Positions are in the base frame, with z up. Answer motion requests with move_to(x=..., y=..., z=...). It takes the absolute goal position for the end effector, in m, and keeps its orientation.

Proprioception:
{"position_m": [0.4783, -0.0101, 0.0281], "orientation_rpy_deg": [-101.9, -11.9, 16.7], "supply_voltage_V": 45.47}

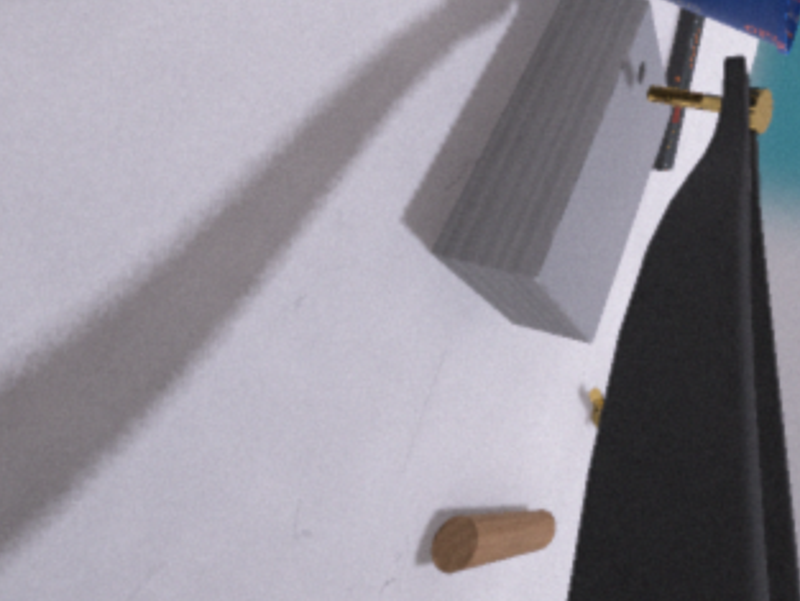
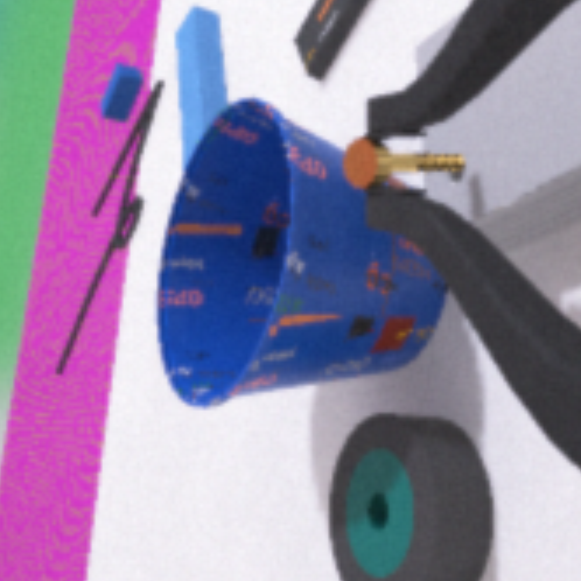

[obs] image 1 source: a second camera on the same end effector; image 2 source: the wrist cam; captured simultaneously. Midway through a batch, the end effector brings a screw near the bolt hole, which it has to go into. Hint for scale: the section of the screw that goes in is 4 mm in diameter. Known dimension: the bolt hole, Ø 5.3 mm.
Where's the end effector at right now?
[0.4783, -0.0101, 0.0281]
